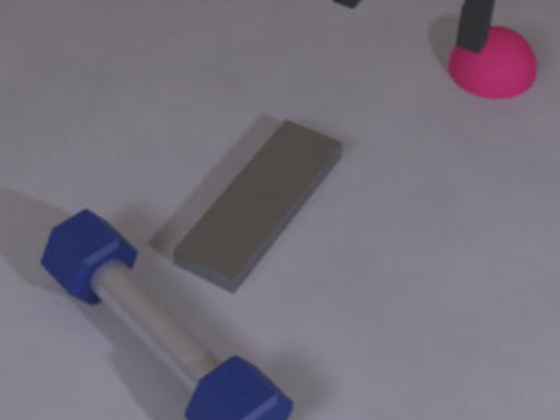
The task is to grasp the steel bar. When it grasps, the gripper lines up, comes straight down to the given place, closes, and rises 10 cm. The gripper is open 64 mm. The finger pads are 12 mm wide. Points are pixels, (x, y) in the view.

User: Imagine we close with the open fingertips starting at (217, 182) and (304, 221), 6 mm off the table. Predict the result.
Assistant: It's held firmly, and lifts cleanly.
